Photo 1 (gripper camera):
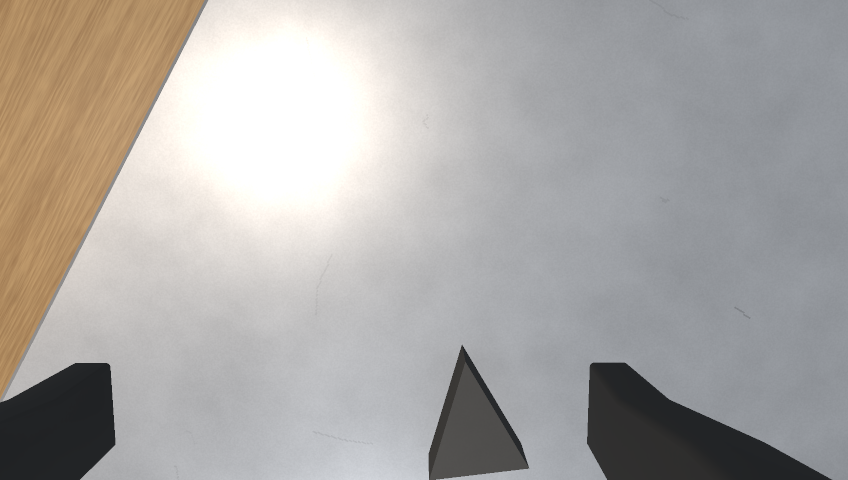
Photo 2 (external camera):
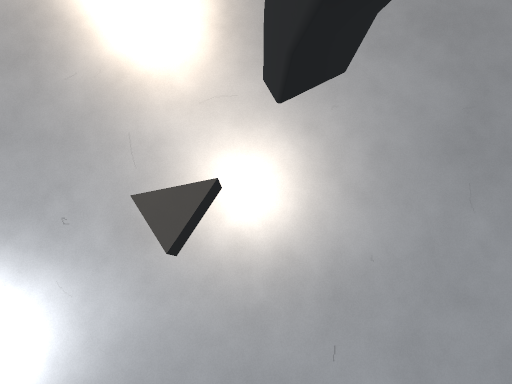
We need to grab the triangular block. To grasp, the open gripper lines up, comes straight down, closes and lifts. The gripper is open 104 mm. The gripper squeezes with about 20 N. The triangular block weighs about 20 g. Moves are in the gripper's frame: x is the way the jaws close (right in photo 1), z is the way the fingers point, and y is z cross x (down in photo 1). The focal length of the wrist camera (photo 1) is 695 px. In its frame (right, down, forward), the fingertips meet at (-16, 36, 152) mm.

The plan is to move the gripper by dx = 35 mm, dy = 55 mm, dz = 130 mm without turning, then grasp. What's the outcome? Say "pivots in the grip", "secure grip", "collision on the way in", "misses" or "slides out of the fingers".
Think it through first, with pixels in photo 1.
Open fingertips: (342, 411) and (592, 411)
Their height above the table: 10 mm
Way in: clear.
The fingers overlap it by 14 mm from their tips.
Width at the pads: 29 mm
Once gripped, the pads press on it about 25° from head-on.
Weight: about 20 g
Center of mass: (472, 425), 5 mm horizontally from the middle of where it's gripped
The pads can hold that.
Answer: secure grip

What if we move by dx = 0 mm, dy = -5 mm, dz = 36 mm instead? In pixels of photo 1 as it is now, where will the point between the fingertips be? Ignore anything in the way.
(364, 338)

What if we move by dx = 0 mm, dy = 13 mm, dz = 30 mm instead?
(363, 409)

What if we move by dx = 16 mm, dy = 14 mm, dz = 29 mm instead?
(423, 414)

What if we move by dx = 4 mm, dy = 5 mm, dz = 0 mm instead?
(368, 425)
